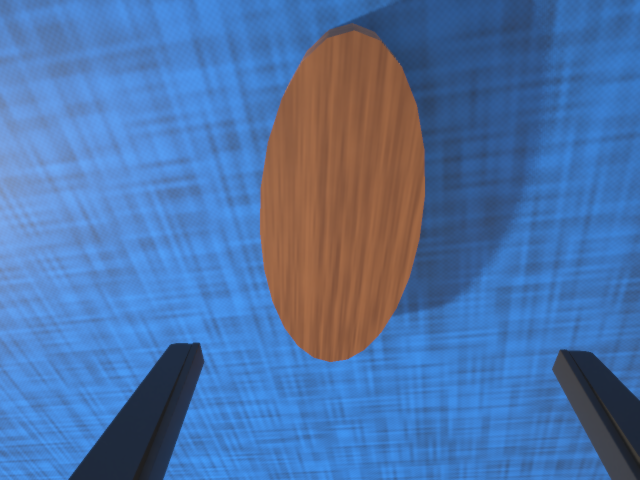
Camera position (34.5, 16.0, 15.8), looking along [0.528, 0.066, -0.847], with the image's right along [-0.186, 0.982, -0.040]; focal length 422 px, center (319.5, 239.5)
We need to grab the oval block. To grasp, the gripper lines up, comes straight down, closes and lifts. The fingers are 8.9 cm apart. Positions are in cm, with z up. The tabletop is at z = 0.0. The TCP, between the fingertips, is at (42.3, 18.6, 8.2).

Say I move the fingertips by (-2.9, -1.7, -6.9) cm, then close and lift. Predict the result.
It's held firmly, and lifts cleanly.

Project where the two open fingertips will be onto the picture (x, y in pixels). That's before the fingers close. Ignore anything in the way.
(212, 141) and (464, 141)

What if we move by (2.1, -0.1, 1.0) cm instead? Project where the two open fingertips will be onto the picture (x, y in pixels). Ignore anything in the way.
(186, 432) and (529, 441)

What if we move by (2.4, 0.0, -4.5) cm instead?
(233, 305) and (470, 309)
